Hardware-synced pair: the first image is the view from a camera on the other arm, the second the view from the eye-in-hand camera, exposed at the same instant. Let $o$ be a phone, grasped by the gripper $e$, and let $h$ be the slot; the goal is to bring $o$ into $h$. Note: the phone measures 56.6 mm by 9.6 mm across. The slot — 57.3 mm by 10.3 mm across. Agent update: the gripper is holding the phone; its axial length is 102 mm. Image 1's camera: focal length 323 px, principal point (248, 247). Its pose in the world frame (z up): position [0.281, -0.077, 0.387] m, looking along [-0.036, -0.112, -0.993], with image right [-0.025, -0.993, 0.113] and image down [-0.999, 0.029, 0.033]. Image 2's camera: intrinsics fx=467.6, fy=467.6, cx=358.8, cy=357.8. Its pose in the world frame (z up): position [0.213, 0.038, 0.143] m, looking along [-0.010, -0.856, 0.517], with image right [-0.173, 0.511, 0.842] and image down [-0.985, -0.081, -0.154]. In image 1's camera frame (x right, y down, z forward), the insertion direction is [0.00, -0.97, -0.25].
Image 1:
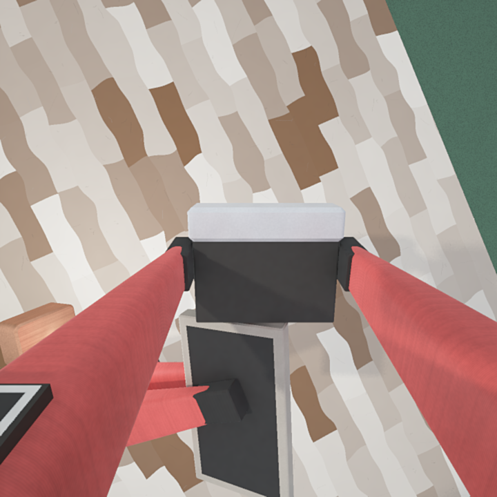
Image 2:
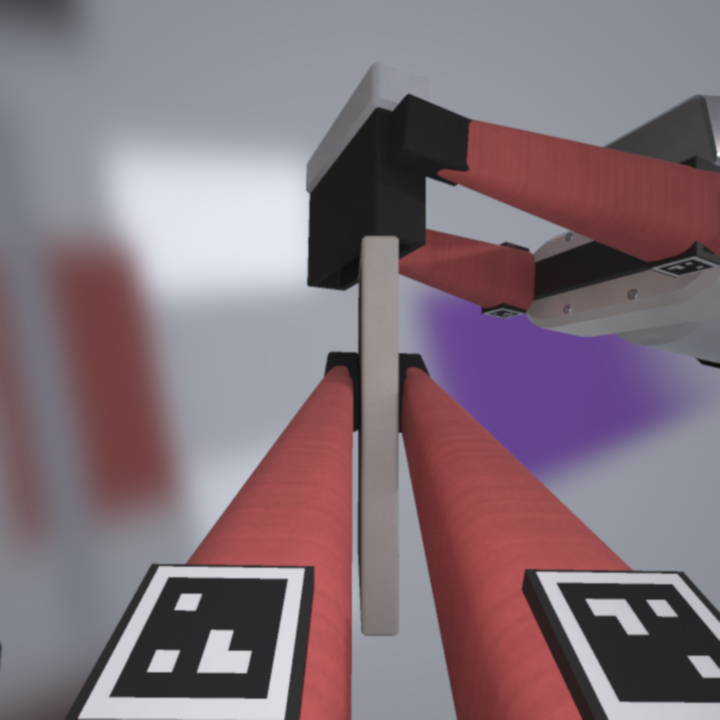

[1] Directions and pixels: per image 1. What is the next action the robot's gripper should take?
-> Swing the phone's tail end 3° left and 2° away from the camera, pivoting on its tip. Twist it 23° clockwise, as seen from its tail end. Move the phone 16.4 mm right and 1.2 mm toward the camera. Then guide it straight in.
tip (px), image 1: (230, 317)
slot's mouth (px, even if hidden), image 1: (264, 314)
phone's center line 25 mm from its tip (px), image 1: (234, 363)
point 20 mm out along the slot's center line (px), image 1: (263, 351)
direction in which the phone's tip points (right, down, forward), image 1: [-0.06, -0.98, -0.21]
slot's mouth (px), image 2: (357, 268)
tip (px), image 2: (374, 261)
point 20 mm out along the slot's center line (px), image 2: (356, 324)
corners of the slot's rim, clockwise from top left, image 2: (317, 285), (380, 240), (411, 246), (340, 288)
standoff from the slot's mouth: 2.2 mm
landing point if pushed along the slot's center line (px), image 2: (374, 254)
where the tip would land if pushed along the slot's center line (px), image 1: (230, 313)
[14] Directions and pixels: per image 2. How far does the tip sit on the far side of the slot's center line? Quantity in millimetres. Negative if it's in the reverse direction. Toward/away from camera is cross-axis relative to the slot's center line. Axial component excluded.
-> -15.4
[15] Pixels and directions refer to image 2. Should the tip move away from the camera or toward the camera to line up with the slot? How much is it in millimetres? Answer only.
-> away, 15.4 mm
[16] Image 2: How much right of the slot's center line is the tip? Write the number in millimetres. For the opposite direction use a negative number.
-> 5.8
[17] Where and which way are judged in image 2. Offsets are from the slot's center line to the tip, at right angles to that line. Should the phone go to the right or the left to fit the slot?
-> It should go to the left.
